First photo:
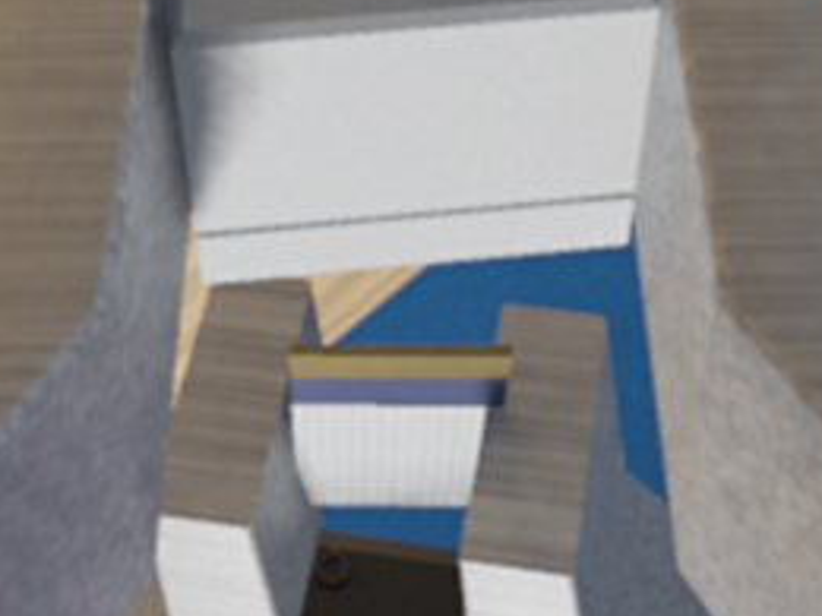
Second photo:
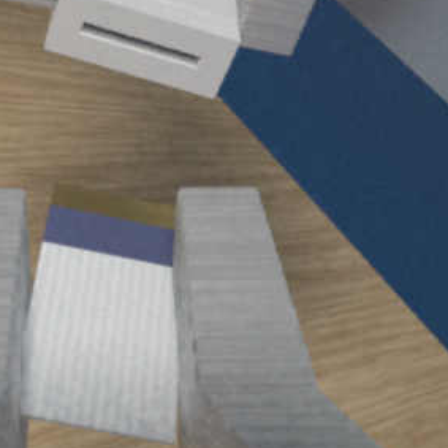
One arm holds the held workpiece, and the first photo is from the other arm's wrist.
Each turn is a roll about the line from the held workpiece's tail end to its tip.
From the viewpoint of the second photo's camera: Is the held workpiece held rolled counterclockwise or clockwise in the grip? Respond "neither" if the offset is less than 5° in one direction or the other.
Clockwise
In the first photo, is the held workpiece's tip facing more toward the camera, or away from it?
Toward
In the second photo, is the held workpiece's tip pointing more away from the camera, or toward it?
Away
